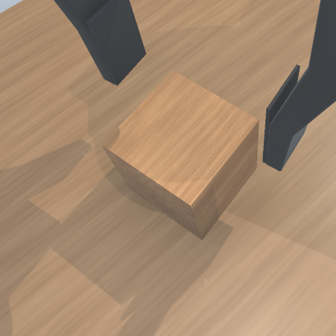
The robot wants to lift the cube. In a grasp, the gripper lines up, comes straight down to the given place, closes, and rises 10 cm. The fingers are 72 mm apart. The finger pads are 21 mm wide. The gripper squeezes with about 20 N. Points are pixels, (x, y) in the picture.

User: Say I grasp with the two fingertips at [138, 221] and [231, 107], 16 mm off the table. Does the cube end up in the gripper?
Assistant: Yes
